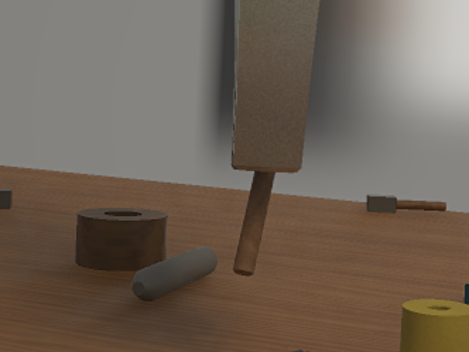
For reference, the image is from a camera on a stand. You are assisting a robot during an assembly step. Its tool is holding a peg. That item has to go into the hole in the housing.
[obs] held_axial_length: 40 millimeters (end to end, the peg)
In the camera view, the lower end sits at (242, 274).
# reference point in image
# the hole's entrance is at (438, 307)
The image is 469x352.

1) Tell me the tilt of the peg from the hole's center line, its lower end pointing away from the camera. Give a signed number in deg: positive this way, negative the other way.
-20

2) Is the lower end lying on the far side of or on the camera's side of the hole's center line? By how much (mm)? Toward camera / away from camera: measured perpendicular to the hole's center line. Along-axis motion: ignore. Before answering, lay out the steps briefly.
Lower end at (242, 274), hole at (438, 307)
Gap along the axis ≈ 6.0 mm
Pushed straight in, it lands at (241, 301)
Its miss has a component of 4.7 px towards the camera
Scale that way ≈ 1.02 px/mm
Offset = 4.7 / 1.02 = 4.6 mm
=> Camera's side, 4.6 mm

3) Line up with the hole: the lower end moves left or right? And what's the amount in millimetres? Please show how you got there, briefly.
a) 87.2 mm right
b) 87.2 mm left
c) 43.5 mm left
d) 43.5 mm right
Lower end at (242, 274), hole at (438, 307)
Gap along the axis ≈ 6.0 mm
Pushed straight in, it lands at (241, 301)
Its miss has a component of 197.5 px left
Scale that way ≈ 4.54 px/mm
Offset = 197.5 / 4.54 = 43.5 mm
=> d

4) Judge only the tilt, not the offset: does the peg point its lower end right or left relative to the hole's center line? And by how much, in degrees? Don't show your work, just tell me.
Left, 7 deg
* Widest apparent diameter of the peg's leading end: 16 px
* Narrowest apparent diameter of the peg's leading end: 2 px
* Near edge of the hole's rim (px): (439, 309)
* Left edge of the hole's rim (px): (427, 306)
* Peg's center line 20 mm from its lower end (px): (261, 186)
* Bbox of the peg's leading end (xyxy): [234, 272, 250, 276]
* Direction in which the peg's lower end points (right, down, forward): [-0.18, 0.94, -0.30]
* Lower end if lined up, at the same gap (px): (440, 280)
